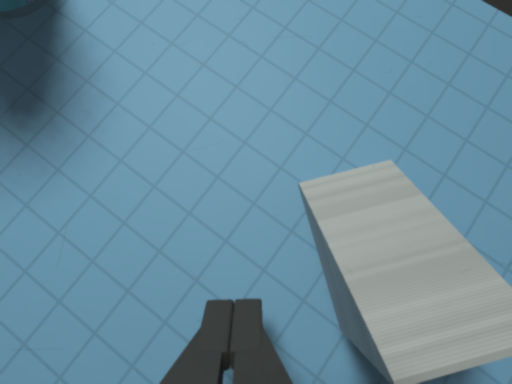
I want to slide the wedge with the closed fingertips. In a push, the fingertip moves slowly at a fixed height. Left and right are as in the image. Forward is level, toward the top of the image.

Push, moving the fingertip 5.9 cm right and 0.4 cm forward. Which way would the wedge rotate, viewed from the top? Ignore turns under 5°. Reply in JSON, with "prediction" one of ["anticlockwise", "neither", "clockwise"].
{"prediction": "anticlockwise"}

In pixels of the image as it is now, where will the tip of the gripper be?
[391, 297]
